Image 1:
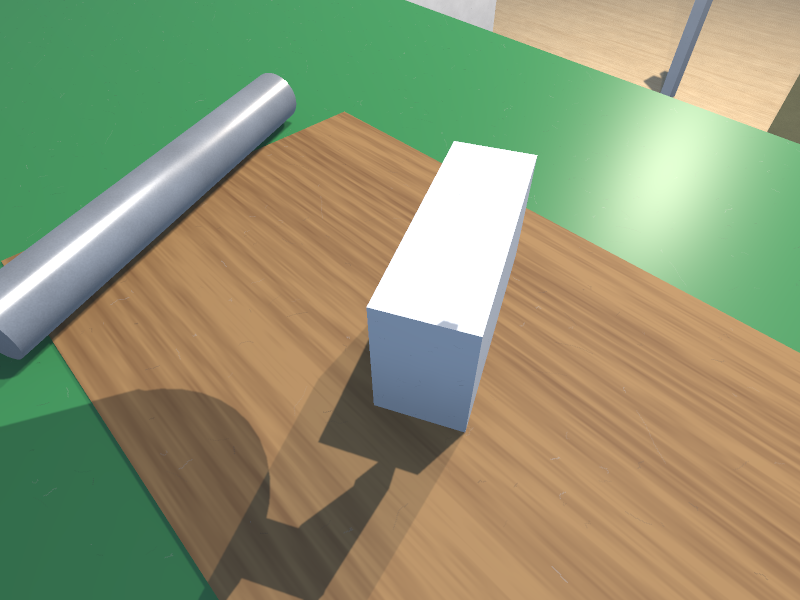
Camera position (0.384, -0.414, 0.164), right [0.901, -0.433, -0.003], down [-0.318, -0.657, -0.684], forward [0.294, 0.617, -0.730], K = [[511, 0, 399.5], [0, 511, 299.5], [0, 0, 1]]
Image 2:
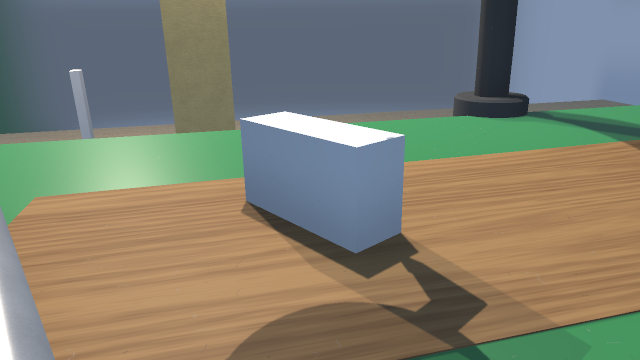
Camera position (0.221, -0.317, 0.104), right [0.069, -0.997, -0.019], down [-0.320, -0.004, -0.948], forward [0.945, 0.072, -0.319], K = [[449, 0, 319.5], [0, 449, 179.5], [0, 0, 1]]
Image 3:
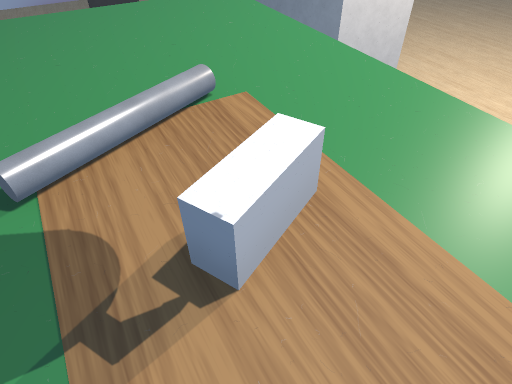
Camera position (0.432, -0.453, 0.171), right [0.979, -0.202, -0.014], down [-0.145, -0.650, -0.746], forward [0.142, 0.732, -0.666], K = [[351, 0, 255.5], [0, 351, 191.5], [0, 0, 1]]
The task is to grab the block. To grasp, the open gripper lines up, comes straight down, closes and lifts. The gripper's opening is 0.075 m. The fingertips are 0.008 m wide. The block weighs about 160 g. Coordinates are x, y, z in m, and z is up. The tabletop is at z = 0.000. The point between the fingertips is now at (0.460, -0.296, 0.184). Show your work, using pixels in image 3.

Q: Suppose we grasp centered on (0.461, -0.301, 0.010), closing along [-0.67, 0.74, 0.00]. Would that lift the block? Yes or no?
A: Open fingertips: (211, 195) and (307, 245)
Their height above the table: 0.010 m
Way in: clear.
The fingers overlap it by 0.043 m from their tips.
Width at the pads: 0.034 m
Once gripped, the pads press on it head-on.
Weight: about 160 g
Center of mass: (260, 193), 0.007 m horizontally from the middle of where it's gripped
The pads can hold that.
Answer: Yes
